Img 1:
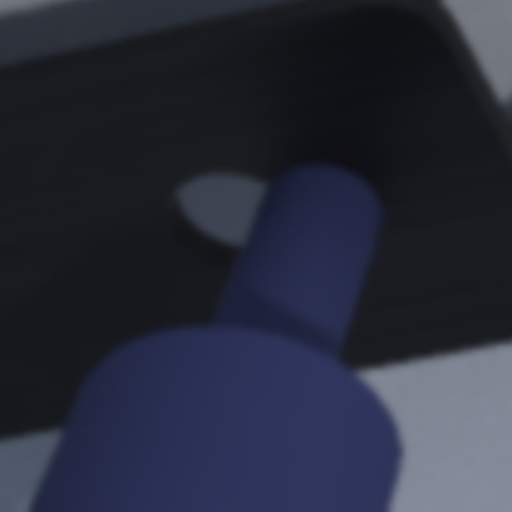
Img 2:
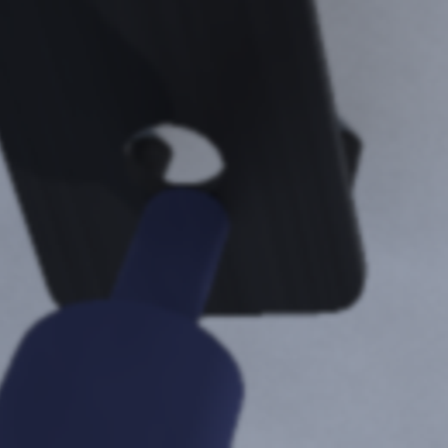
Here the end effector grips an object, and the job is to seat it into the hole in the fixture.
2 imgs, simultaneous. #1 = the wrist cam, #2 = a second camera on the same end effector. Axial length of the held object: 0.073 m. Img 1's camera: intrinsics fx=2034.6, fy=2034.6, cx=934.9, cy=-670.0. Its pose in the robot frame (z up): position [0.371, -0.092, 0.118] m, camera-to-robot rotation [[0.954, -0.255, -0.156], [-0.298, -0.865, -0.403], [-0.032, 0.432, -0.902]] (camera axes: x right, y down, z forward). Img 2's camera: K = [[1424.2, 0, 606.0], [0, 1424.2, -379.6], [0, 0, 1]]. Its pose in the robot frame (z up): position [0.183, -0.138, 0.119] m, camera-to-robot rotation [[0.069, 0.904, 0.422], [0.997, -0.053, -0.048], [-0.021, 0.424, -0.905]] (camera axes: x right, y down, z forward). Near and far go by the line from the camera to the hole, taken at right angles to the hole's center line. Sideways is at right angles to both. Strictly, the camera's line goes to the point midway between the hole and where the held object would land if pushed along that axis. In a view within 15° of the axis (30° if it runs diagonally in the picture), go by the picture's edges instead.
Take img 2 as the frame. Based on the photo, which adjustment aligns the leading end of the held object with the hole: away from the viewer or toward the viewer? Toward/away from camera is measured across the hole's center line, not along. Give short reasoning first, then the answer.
Img 2: tip at [187, 217], hole at [172, 163]
Img 1: tip at [323, 205], hole at [234, 223]
Let g be the gap along the axis, d the offset away from img 2's camera, and s the offset to the right in img 2
s ≈ 3.2 mm
In img 2 it looks 4.2 mm out along the axis: 0.75 g + 0.66 d - 0.01 s = 4.2
In img 1 it looks 5.2 mm across the axis (right is positive): 0.96 d - 0.27 s = 5.2
Solving: g = 0.1 mm, d = 6.3 mm
So: Toward

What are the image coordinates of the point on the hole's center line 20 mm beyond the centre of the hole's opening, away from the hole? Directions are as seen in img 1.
[123, 493]

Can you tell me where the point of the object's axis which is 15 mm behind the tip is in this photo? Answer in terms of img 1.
[253, 401]

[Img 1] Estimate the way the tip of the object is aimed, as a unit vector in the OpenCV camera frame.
[0.02, -0.43, 0.90]

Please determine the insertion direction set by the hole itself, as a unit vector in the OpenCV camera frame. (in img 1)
[0.03, -0.43, 0.90]

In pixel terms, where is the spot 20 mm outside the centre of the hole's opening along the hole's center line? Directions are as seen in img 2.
[102, 346]

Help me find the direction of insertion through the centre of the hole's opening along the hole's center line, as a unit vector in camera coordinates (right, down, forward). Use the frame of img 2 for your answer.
[0.02, -0.42, 0.91]

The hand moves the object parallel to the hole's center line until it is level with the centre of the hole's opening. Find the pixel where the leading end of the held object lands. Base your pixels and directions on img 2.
[188, 216]

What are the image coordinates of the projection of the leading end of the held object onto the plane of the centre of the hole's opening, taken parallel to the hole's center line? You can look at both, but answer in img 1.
[324, 203]
